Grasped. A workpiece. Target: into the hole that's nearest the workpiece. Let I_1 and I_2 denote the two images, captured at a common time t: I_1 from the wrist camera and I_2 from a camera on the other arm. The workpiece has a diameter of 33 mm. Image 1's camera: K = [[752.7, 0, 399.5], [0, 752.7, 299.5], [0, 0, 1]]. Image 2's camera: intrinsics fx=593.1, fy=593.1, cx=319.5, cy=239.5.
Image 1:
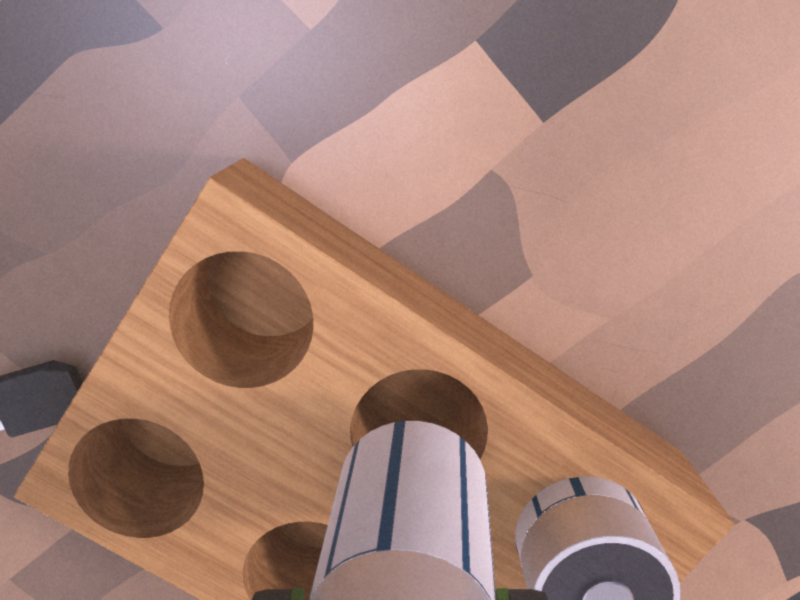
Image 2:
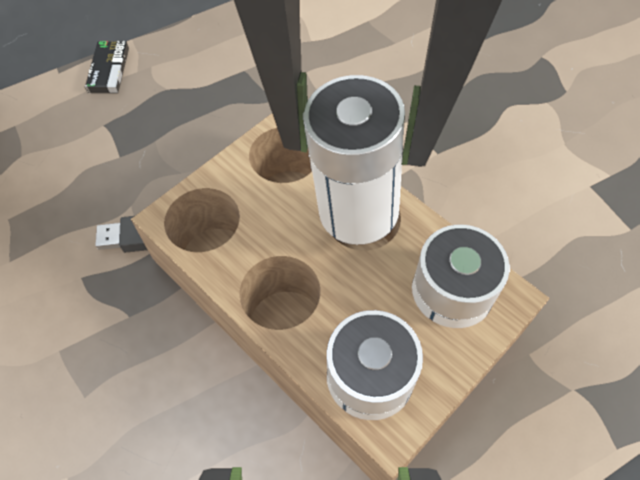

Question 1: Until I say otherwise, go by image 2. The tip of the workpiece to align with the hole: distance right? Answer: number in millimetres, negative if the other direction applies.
2.0
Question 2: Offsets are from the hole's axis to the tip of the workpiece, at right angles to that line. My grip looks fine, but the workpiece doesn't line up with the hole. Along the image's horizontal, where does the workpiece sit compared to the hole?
To the left of it.
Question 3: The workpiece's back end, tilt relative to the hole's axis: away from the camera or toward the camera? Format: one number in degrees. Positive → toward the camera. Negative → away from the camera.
2
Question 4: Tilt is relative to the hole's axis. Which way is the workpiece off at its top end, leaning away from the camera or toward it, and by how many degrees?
Toward the camera, 2°
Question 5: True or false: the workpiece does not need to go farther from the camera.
False
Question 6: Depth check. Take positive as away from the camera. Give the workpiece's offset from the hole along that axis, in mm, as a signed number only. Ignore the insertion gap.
-5.4
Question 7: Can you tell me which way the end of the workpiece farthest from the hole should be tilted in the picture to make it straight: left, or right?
Right
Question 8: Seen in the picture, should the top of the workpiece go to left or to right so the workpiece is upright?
right
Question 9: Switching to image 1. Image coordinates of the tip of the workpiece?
[413, 484]
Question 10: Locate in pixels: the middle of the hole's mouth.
[419, 433]
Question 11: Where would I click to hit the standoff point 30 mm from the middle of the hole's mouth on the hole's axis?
[422, 501]
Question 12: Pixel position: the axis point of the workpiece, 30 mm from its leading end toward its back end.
[405, 574]
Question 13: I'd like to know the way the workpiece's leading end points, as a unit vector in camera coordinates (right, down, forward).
[0.06, -0.33, 0.94]
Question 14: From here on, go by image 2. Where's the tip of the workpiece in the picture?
[358, 209]
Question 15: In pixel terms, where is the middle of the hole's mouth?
[362, 217]
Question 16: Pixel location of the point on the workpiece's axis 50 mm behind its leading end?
[354, 133]
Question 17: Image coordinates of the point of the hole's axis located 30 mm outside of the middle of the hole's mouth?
[366, 177]
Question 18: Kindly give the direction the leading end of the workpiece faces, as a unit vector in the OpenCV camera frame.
[0.08, 0.47, 0.88]
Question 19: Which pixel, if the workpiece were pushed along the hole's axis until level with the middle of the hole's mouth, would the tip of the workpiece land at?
[357, 227]
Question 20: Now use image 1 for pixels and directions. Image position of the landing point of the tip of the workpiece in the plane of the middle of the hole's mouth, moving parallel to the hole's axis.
[412, 453]
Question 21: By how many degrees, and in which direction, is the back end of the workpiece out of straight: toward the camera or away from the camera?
2°, away from the camera
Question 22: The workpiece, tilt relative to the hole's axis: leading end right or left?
right
